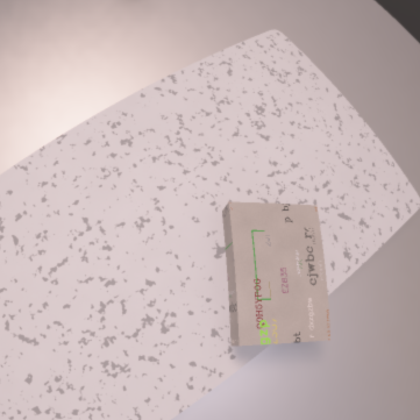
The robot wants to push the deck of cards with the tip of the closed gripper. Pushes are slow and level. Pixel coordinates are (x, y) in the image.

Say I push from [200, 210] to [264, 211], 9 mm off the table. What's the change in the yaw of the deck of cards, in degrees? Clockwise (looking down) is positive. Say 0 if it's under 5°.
27
